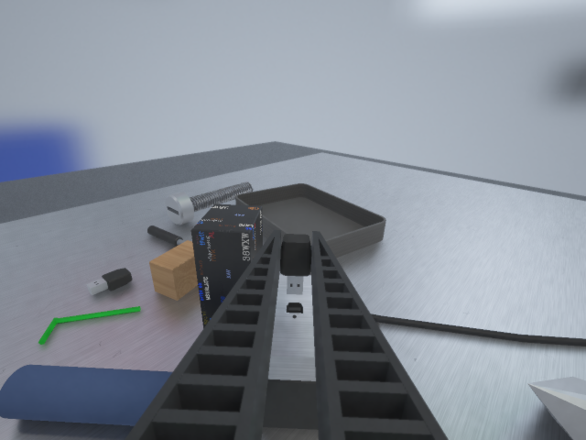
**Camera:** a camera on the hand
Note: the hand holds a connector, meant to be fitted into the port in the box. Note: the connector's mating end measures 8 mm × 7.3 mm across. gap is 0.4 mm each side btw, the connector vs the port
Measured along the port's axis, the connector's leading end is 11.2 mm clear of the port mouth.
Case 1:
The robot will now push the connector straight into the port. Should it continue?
Yes. It's lined up and straight, so slide it straight in.
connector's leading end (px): [294, 290]
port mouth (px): [294, 307]
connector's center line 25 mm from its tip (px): [296, 247]
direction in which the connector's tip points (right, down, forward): [-0.02, 0.92, 0.40]
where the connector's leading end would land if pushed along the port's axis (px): [294, 307]
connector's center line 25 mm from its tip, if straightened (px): [296, 247]
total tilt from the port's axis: 0°
